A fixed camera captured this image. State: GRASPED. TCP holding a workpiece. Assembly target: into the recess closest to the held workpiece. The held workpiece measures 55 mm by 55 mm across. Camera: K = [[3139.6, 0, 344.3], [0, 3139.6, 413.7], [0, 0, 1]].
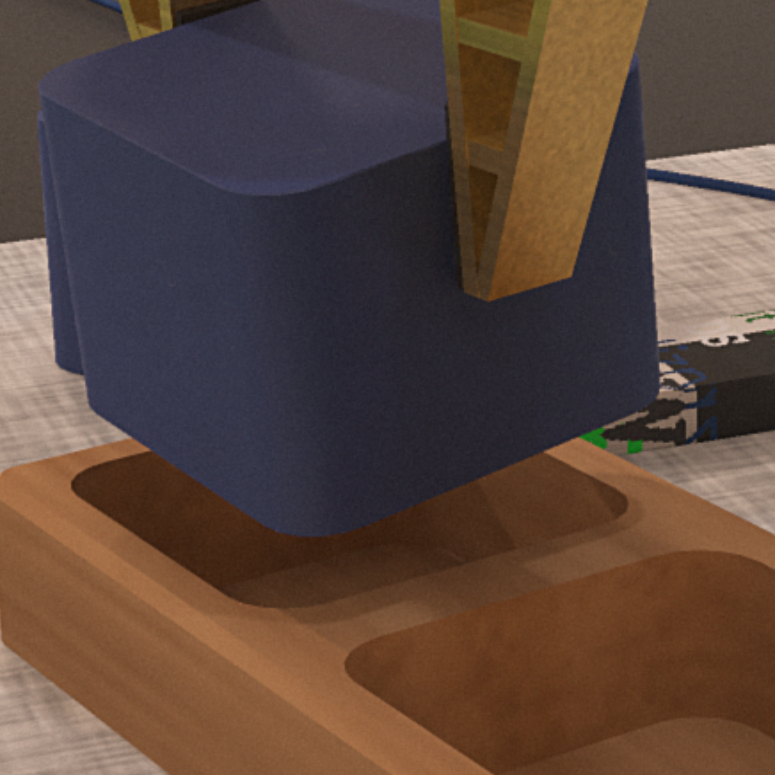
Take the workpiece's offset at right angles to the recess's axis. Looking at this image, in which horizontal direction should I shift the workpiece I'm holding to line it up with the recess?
To the left.
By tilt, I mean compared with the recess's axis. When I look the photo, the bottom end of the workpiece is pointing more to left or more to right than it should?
right
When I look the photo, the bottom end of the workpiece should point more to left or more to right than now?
left
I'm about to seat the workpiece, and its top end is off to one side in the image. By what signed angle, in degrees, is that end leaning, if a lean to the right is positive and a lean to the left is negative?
-4°
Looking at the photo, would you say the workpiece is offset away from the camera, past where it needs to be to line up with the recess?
No
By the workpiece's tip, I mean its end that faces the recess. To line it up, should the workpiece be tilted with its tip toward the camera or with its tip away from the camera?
Tilt it 6° with its tip toward the camera.
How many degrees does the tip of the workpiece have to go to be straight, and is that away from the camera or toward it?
6°, toward the camera
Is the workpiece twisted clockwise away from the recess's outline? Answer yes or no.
No
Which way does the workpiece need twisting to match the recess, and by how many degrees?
Clockwise, 2°
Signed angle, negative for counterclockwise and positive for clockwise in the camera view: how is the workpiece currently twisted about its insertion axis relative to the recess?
-2°
